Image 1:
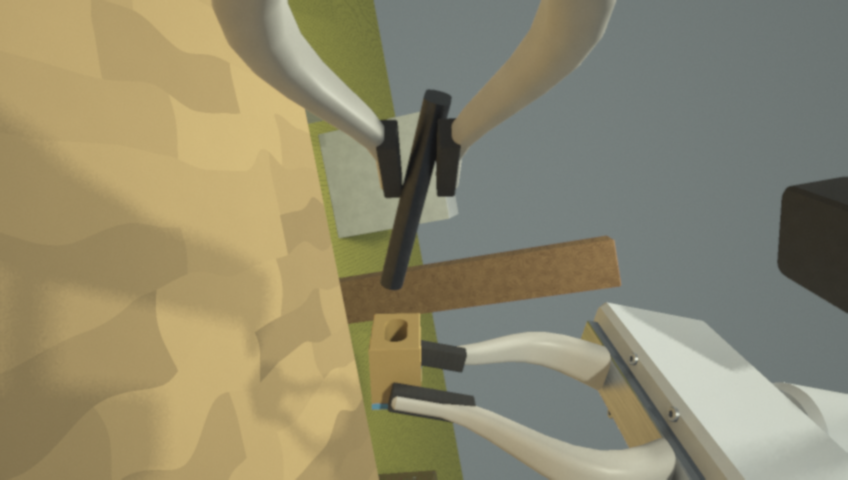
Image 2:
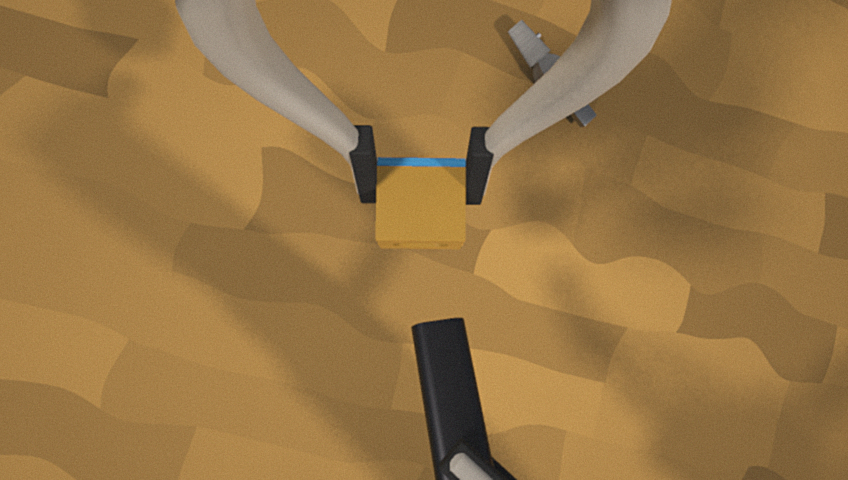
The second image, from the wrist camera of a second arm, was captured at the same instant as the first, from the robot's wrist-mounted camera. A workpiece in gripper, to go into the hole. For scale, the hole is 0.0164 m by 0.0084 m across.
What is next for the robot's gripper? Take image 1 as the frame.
Swing the workpiece's rear end 14° left and 11° away from the camera, pivoting on its tip. Twist it 4° counterclockwise, as seen from its rear end. Shift the workpiece 5.3 mm away from the camera. Then guide it straight in.
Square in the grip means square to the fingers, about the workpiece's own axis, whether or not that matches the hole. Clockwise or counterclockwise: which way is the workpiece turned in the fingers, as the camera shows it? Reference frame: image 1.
clockwise
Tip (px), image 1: (392, 276)
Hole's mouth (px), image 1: (395, 329)
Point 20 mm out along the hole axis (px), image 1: (393, 278)
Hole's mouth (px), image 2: (420, 245)
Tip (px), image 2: (437, 323)
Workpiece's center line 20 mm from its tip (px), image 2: (450, 394)
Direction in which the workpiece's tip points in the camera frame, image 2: [-0.16, -0.90, 0.39]
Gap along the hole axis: 22.8 mm
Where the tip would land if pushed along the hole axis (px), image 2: (438, 245)
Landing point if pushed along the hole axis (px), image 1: (395, 337)
